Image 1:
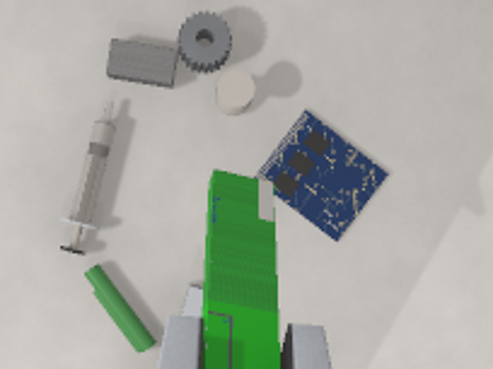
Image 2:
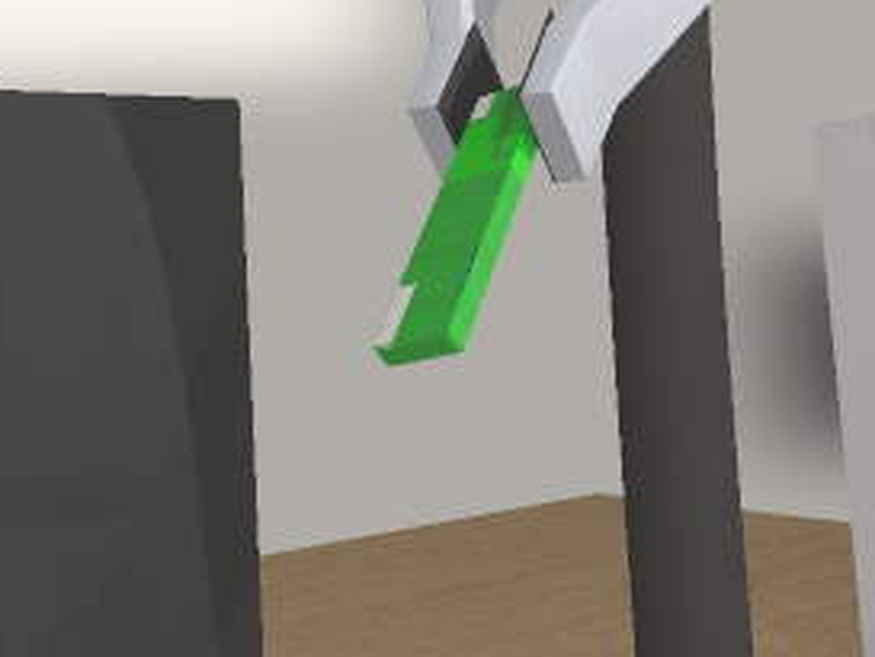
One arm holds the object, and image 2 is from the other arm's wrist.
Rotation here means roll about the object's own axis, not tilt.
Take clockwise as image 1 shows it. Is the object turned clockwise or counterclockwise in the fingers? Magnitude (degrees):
11° clockwise

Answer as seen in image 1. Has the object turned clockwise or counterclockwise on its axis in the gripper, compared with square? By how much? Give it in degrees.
11° clockwise

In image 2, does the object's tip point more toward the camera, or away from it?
Toward

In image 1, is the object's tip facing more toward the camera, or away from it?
Away
